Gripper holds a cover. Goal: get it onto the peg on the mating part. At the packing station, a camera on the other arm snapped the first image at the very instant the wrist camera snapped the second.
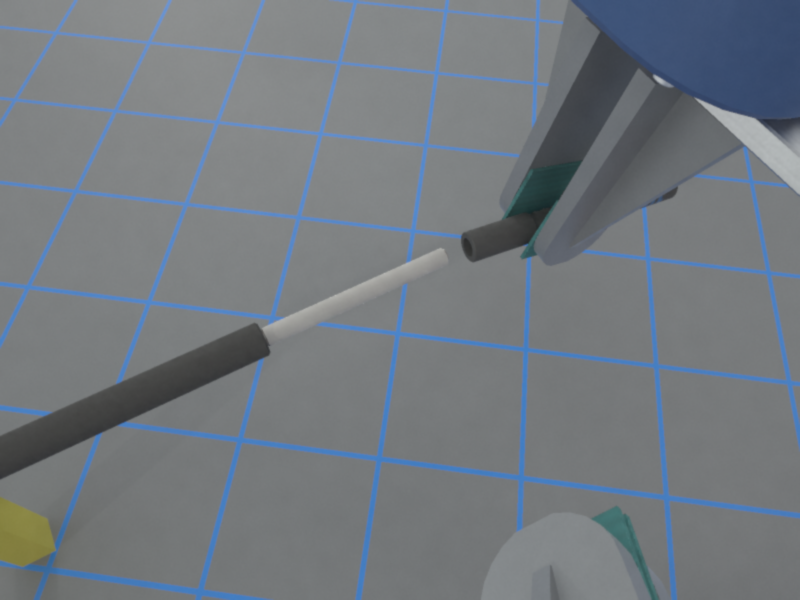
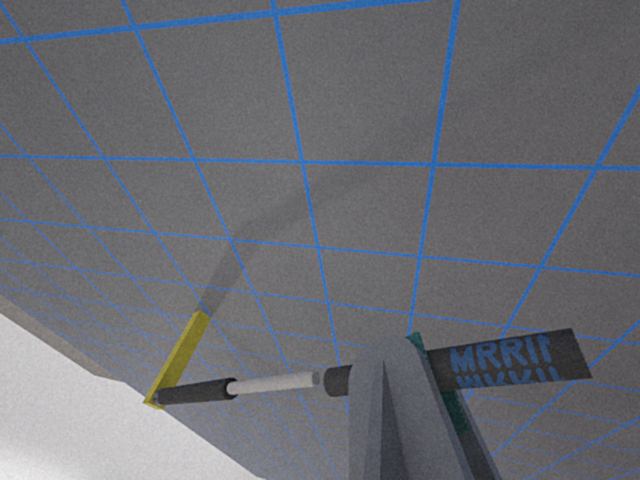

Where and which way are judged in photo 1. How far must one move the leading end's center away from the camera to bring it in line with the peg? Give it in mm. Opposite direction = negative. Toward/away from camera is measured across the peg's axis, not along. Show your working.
Photo 1: leading end at [467, 247], peg at [445, 255]
Photo 2: leading end at [331, 382], peg at [316, 378]
Let g be the gap along the axis, d the offset away from photo 1's camera, and s the offset downward in photo 1
s ≈ 0.5 mm
In photo 1 it looks 6.9 mm out along the axis: 0.94 g - 0.35 d = 6.9
In photo 2 it looks 1.9 mm across the axis (down is positive): -1.0 d - 0.01 s = 1.9
Solving: g = 6.6 mm, d = -1.9 mm
So: 1.9
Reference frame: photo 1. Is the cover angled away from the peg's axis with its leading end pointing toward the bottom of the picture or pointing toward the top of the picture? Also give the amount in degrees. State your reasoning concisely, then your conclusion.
Leading end at [467, 247]
20 mm back along its center line: [526, 228]
If it were straight, that would be at [524, 221]
The difference has a component of 6.6 px toward the bottom of the picture
At about 3.33 px/mm, that's 6.6 / 3.33 = 2.0 mm
Its rear end leans asin(2.0 / 20) = 6° that way, so its leading end points toward the top of the picture
So: Up, 6°
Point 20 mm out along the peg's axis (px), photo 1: [502, 229]
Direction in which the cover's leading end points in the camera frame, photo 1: [-0.91, 0.31, -0.27]
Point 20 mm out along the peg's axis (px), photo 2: [359, 372]
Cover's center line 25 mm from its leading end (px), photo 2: [395, 374]
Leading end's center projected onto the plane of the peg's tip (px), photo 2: [317, 383]
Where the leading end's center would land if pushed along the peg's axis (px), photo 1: [448, 256]
